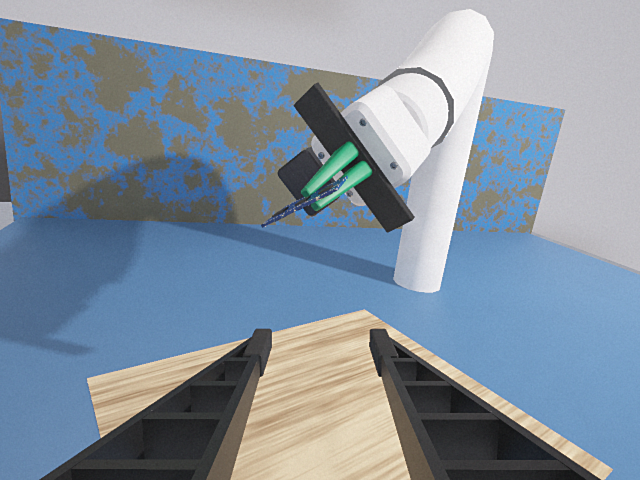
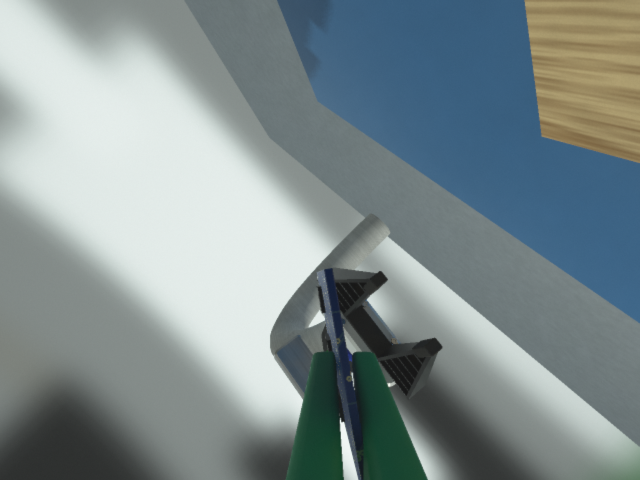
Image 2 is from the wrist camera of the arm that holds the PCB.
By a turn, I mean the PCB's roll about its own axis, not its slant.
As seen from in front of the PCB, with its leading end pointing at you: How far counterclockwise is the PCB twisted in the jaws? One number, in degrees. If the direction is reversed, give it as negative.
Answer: -10.0

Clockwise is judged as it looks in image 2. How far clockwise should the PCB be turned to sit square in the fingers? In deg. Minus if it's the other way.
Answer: +10.0

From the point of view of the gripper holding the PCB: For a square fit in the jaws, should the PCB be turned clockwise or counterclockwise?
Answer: Clockwise

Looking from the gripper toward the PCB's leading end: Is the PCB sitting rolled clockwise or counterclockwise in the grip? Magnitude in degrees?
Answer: 10.0 degrees counterclockwise

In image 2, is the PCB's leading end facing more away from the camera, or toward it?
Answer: Away
